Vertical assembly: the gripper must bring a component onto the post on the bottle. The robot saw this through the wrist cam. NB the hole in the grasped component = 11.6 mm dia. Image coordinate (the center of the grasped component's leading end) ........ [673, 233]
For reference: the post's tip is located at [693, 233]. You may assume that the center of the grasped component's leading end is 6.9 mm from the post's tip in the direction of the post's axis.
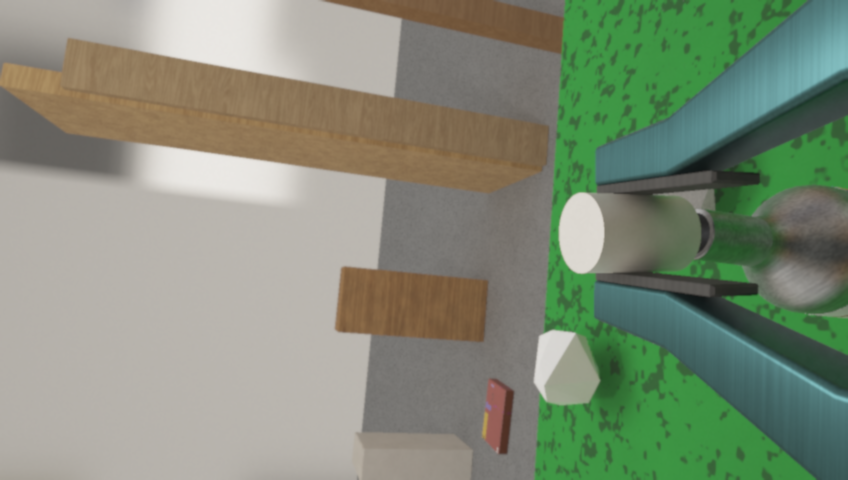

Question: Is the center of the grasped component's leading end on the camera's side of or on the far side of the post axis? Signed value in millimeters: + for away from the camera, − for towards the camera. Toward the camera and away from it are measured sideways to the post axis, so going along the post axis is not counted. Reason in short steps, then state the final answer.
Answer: Leading end at [673, 233], post at [693, 233]
Gap along the axis ≈ 6.9 mm
Pushed straight on, it lands at [700, 237]
Its miss has a component of 7.6 px towards the camera
Scale that way ≈ 3.48 px/mm
Offset = 7.6 / 3.48 = 2.2 mm
=> -2.2
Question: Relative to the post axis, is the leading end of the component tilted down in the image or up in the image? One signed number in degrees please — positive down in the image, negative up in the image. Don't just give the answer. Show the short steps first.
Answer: Leading end at [673, 233]
20 mm back along its center line: [588, 233]
If it were straight, that would be at [587, 222]
The difference has a component of 10.9 px down in the image
At about 5.1 px/mm, that's 10.9 / 5.1 = 2.1 mm
Its back end leans asin(2.1 / 20) = 6° that way, so its leading end points up in the image
=> -6
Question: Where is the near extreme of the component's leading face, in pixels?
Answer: [702, 237]
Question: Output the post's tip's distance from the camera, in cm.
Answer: 12.9 cm
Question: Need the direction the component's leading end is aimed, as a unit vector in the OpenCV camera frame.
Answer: [0.96, 0.00, 0.28]
